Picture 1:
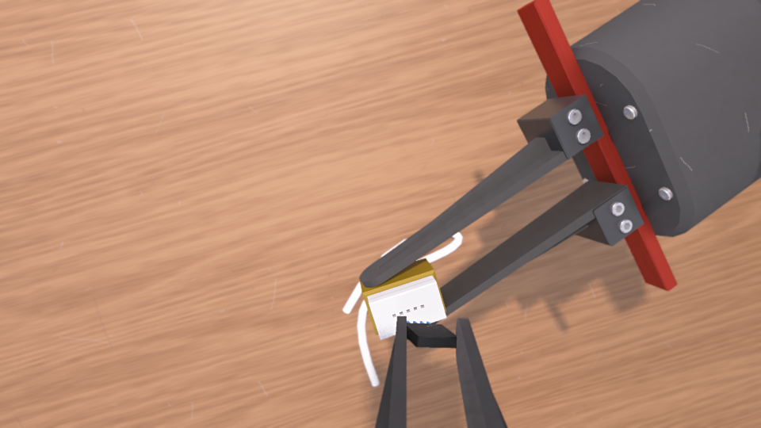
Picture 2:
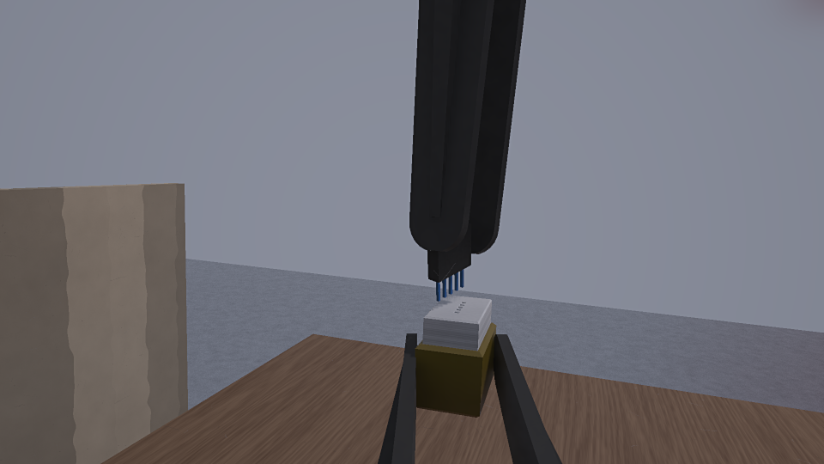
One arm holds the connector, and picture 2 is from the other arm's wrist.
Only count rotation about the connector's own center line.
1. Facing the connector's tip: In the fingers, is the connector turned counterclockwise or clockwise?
counterclockwise
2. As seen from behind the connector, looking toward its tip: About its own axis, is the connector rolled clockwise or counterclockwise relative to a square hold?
clockwise
